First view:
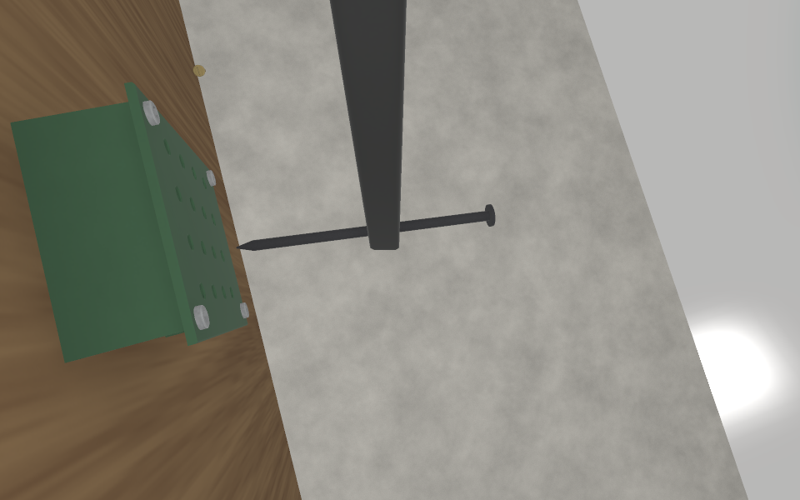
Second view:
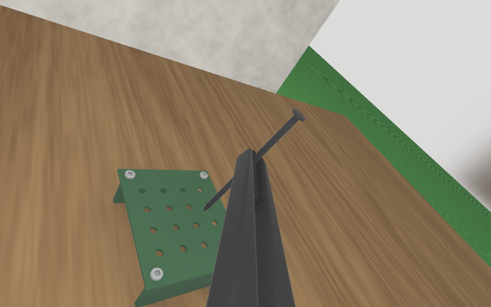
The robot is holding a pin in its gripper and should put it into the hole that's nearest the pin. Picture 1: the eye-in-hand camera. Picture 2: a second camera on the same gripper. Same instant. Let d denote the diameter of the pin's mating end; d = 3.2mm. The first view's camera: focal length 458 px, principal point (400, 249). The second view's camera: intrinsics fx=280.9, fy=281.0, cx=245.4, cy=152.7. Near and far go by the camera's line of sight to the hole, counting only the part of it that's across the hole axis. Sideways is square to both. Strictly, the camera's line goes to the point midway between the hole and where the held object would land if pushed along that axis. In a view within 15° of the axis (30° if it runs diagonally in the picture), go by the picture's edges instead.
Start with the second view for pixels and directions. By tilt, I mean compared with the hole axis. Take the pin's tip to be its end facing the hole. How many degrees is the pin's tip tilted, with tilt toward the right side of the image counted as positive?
-7°
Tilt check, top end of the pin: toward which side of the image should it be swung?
Left
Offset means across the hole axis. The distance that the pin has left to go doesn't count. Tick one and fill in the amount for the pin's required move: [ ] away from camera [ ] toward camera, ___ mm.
Toward camera, 3.5 mm
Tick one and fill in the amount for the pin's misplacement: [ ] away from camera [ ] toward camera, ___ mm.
Away from camera, 3.5 mm
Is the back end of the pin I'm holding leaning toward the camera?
No.
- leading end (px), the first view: (236, 247)
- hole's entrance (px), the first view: (203, 247)
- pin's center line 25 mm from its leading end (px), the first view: (320, 237)
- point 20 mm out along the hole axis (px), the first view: (273, 231)
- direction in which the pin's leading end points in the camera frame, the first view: [-0.98, 0.13, -0.12]
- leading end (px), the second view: (203, 210)
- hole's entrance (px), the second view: (196, 224)
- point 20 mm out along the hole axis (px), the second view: (211, 203)
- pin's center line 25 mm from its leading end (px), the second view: (228, 185)
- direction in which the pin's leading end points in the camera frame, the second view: [-0.62, 0.64, 0.45]
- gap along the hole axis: 8.3 mm
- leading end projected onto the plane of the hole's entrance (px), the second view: (197, 219)
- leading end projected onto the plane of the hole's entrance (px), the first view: (207, 254)
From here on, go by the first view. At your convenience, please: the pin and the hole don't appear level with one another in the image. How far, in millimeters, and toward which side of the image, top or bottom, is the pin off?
Toward the bottom, 2.2 mm
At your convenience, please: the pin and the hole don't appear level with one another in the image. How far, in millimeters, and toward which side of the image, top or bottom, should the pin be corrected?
Toward the top, 2.2 mm
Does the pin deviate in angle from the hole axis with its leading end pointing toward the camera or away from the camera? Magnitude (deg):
5° away
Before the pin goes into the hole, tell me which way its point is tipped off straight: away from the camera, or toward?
Away
